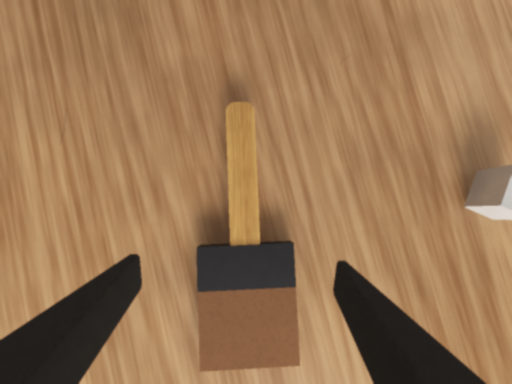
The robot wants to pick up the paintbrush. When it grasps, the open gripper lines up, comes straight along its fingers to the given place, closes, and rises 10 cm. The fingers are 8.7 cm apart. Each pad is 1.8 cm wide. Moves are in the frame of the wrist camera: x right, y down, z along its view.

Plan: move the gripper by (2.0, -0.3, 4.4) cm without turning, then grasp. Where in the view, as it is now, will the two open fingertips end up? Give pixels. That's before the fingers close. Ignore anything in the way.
(205, 243) and (345, 248)

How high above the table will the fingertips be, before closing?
0.8 cm

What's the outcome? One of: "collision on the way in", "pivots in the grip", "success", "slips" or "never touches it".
collision on the way in

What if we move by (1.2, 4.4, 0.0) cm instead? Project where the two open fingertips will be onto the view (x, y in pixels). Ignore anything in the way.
(167, 369) and (360, 373)

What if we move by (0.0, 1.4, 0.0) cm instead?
(141, 302) and (334, 308)

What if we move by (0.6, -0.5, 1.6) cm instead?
(168, 250) and (337, 255)

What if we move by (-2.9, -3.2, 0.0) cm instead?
(76, 199) and (271, 206)

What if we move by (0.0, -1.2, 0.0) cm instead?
(141, 243) and (334, 249)

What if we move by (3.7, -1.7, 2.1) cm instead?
(229, 226) and (392, 232)
